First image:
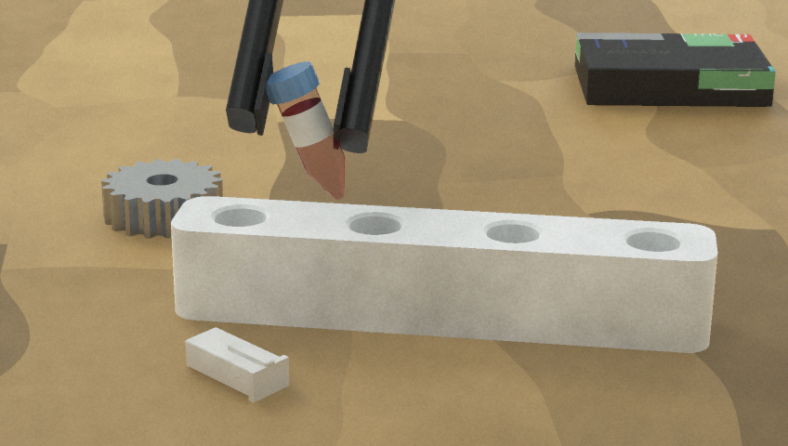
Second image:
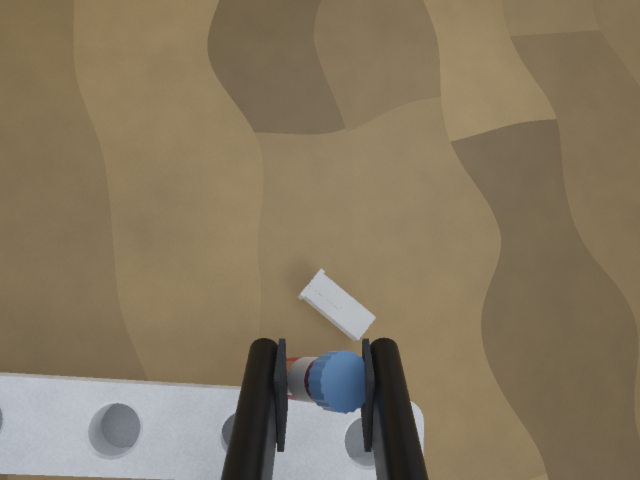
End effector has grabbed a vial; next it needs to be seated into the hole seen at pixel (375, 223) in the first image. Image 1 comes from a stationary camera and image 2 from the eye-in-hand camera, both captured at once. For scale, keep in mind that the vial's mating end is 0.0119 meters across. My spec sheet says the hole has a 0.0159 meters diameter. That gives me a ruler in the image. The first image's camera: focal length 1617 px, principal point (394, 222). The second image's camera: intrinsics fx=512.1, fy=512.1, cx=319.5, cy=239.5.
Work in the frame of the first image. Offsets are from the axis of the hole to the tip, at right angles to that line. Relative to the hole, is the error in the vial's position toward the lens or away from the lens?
Toward the lens

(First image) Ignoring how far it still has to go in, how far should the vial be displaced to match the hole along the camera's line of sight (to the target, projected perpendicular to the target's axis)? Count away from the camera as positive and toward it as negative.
+17.9 mm

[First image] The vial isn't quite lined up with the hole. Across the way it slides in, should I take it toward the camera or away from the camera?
away

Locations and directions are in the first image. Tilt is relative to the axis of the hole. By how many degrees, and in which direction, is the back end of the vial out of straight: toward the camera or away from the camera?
3°, away from the camera

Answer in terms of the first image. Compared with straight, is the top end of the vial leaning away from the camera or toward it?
Away

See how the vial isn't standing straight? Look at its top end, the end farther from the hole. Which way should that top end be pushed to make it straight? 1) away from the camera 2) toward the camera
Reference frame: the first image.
2

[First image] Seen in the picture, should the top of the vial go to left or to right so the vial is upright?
right

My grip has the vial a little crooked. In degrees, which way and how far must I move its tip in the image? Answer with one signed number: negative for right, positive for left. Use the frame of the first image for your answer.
22°

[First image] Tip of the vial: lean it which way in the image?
Left

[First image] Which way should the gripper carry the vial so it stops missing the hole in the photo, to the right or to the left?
It should carry it to the right.

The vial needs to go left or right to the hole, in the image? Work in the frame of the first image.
Right

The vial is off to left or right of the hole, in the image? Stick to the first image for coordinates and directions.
Left
